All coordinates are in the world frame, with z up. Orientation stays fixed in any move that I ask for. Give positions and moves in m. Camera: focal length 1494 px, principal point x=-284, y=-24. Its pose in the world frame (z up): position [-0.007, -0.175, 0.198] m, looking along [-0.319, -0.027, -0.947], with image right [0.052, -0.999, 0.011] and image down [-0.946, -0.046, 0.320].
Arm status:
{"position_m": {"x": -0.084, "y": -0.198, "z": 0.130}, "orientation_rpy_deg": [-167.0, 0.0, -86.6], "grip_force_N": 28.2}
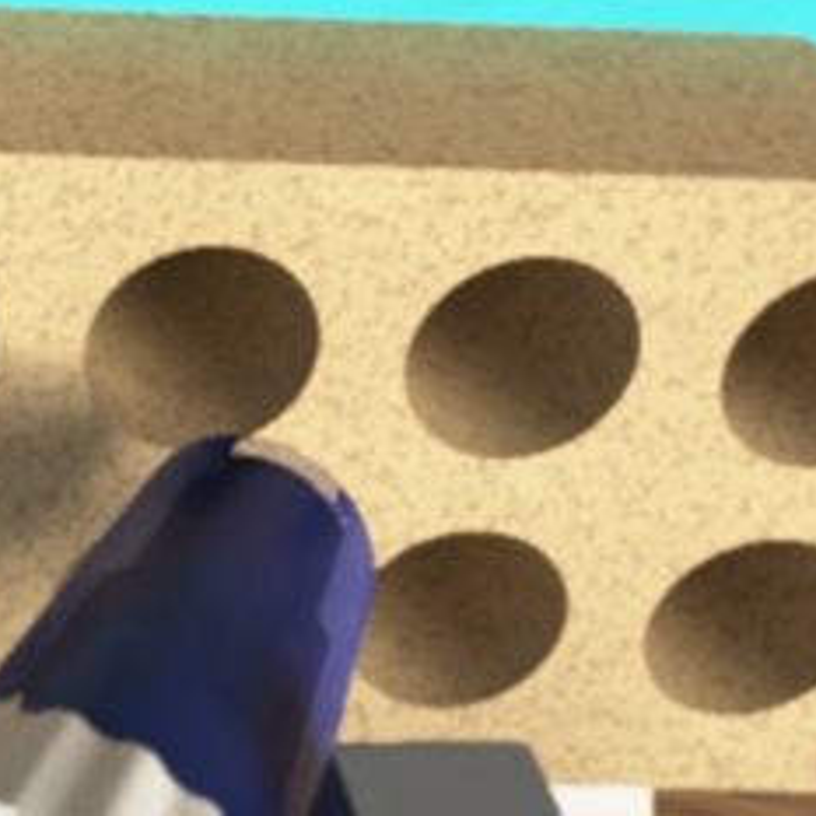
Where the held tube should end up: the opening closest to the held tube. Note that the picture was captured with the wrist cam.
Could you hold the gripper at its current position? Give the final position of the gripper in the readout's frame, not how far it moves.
{"x": -0.084, "y": -0.198, "z": 0.130}

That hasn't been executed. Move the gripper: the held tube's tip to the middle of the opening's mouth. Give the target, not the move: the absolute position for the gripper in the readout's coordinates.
{"x": -0.074, "y": -0.198, "z": 0.111}
